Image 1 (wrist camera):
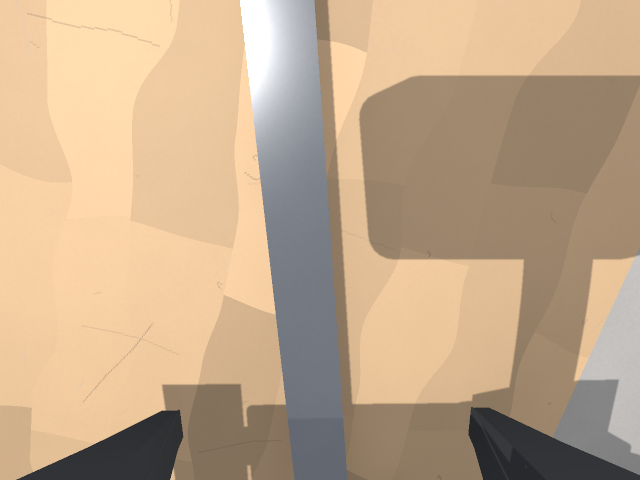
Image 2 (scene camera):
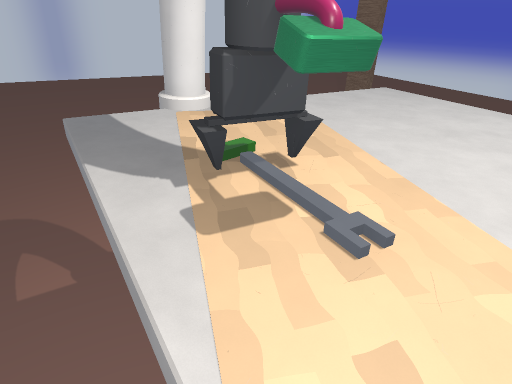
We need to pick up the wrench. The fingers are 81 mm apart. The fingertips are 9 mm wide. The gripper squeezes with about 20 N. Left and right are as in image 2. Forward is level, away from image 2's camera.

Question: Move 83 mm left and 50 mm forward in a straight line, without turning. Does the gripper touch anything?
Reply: Yes
